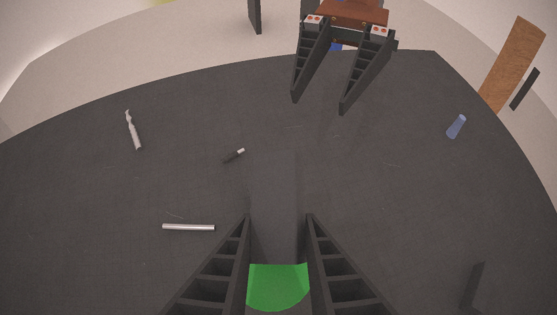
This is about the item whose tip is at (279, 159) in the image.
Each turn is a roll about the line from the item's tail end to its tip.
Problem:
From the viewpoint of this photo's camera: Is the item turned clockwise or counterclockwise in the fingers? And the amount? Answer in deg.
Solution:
18 deg counterclockwise

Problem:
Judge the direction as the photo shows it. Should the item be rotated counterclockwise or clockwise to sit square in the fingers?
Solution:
clockwise
